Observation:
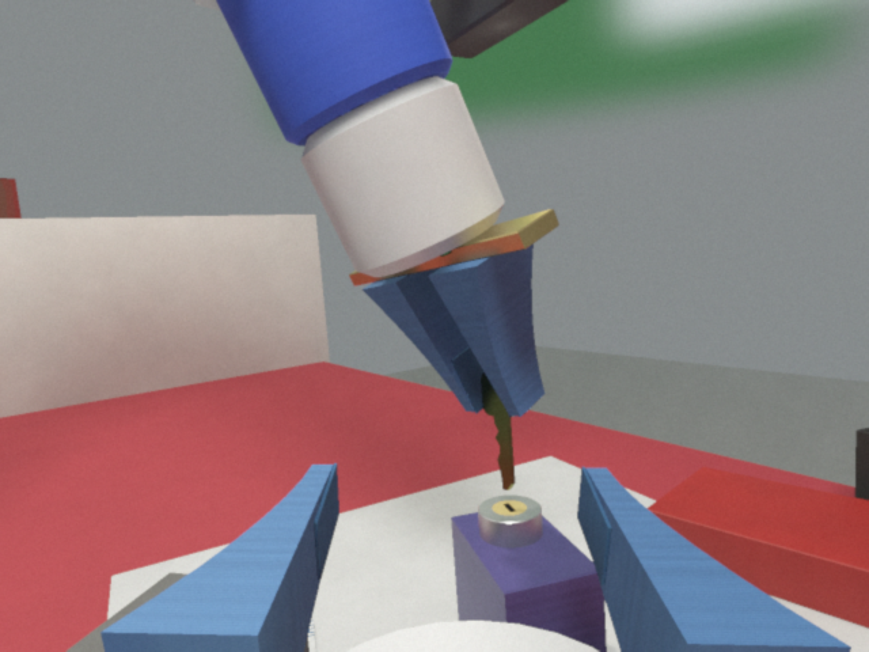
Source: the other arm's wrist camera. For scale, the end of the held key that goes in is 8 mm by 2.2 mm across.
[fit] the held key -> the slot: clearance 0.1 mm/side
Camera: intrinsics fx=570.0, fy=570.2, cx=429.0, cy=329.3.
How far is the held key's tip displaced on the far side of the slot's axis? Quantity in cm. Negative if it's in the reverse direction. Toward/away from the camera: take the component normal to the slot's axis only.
0.04
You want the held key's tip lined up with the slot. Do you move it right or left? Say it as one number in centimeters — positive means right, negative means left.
0.06
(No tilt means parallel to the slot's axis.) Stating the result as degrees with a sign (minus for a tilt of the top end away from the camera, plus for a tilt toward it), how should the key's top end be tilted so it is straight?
+7°
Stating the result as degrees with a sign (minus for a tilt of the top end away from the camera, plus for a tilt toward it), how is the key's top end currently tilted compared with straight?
-7°
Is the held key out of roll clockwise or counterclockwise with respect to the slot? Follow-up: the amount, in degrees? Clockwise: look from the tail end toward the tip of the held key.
Unclear from this view: somewhere between 2 degrees clockwise and 30 degrees counterclockwise. I'd look again from closer, or from another side.
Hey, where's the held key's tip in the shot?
(506, 489)
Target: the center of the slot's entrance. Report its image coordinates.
(509, 507)
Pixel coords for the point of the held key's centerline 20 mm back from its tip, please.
(503, 440)
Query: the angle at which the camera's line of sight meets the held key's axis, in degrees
74
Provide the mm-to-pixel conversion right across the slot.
2.5
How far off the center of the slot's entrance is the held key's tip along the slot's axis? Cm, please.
0.75 cm
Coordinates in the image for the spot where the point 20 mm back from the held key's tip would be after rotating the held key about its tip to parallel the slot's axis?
(504, 441)
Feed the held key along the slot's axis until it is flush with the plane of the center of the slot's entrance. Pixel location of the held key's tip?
(507, 507)
